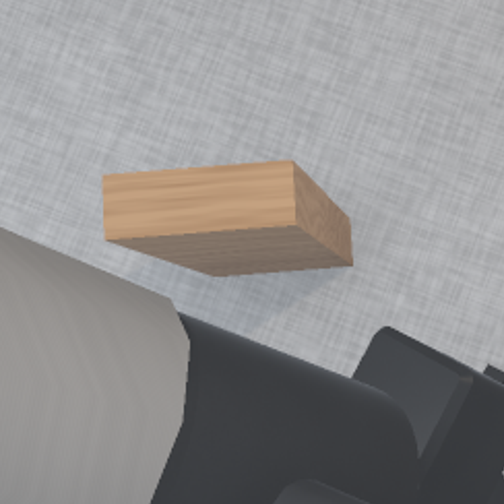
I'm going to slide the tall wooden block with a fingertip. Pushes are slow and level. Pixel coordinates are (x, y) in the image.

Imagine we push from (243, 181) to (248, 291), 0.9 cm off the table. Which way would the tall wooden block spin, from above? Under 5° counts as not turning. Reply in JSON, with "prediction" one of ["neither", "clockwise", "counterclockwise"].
{"prediction": "counterclockwise"}
